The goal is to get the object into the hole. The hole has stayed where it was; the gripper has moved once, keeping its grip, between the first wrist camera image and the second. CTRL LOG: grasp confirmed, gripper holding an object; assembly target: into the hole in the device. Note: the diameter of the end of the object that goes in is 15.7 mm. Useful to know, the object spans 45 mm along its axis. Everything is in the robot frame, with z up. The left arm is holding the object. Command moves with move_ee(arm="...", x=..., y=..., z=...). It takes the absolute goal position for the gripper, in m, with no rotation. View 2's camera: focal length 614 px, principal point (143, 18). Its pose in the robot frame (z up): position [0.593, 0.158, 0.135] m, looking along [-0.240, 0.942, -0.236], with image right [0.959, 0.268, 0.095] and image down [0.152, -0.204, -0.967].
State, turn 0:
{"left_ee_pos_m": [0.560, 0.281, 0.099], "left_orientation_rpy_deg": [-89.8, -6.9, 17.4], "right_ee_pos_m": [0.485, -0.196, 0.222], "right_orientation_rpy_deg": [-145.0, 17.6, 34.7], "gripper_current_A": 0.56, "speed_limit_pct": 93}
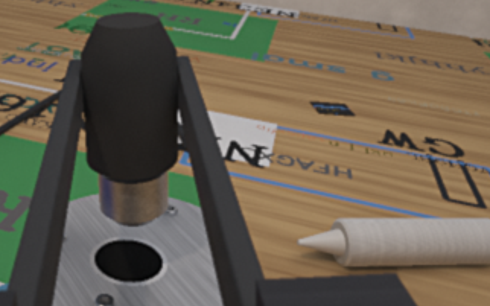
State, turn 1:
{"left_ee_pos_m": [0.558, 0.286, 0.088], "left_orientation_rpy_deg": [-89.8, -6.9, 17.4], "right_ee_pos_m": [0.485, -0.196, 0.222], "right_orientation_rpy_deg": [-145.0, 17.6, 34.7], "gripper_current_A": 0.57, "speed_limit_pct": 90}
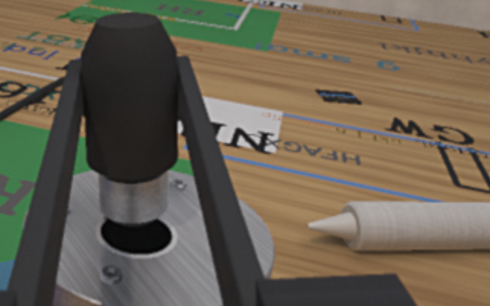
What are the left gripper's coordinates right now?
[0.558, 0.286, 0.088]
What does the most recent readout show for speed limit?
90%
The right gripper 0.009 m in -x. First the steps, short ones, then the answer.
Now at [0.485, -0.196, 0.222]
Move by [-0.009, 0.000, 0.000]
x: 0.485 - 0.009 = 0.476
y: -0.196 + 0.000 = -0.196
z: 0.222 + 0.000 = 0.222
=> move_ee(arm="right", x=0.476, y=-0.196, z=0.222)
